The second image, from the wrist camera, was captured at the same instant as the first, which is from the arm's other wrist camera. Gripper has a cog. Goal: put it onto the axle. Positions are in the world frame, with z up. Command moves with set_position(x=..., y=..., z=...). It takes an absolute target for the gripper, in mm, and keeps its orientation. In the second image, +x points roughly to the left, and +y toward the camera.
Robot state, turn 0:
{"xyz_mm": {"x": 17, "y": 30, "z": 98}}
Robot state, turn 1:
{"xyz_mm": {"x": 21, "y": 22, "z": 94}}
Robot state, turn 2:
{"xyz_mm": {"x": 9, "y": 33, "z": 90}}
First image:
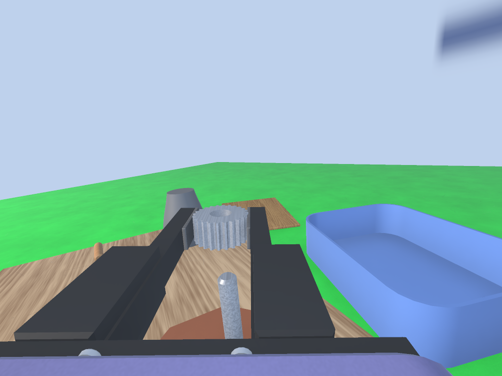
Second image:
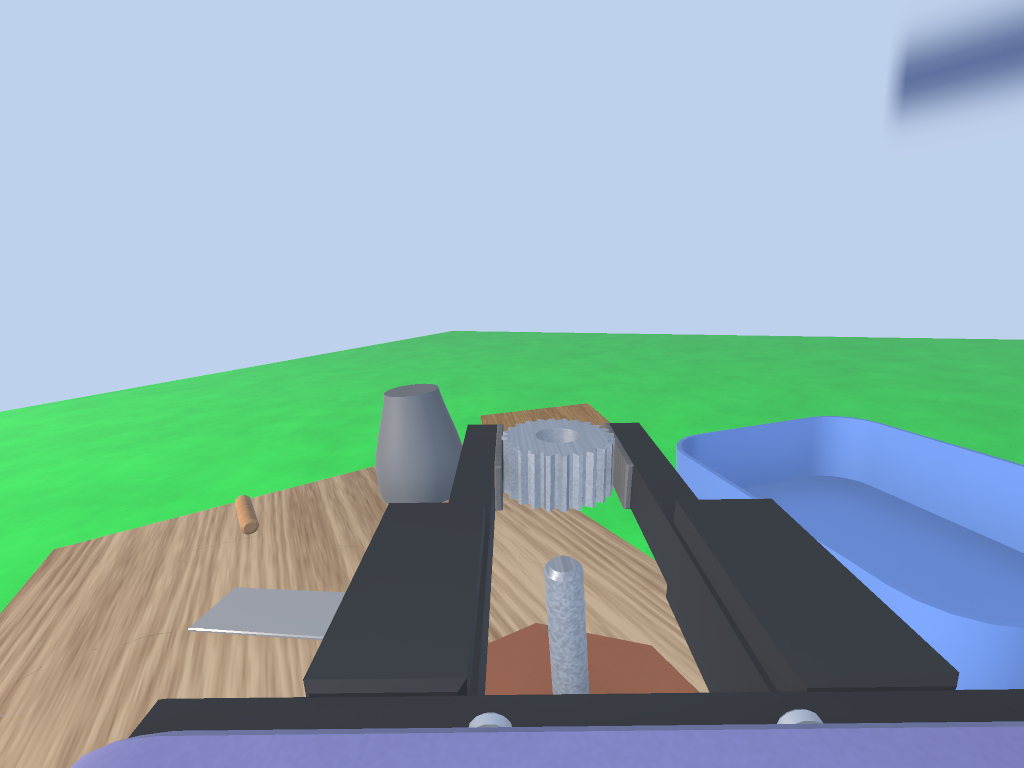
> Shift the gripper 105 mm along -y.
set_position(x=9, y=-72, z=90)

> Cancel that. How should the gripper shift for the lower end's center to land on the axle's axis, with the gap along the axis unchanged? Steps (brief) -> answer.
Now at {"x": 9, "y": 33, "z": 90}
Move by {"x": 0, "y": 1, "z": 0}
x: 9 + 0 = 9
y: 33 + 1 = 34
z: 90 + 0 = 90
Answer: set_position(x=9, y=34, z=90)
